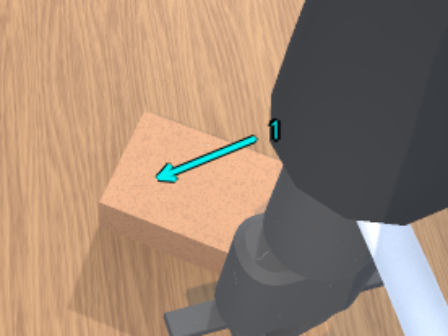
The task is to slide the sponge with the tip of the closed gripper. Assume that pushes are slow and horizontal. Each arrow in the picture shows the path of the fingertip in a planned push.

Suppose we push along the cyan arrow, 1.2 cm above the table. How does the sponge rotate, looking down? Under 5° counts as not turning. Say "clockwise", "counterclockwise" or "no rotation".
counterclockwise
